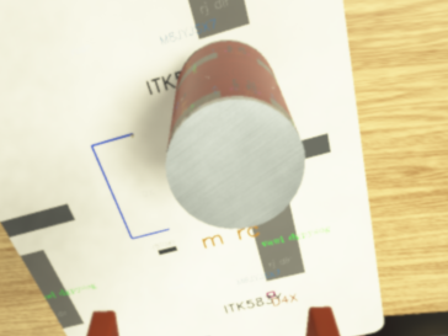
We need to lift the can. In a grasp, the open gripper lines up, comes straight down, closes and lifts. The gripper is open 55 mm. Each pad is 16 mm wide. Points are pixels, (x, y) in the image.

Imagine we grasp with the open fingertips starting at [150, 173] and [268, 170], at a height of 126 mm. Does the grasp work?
No.
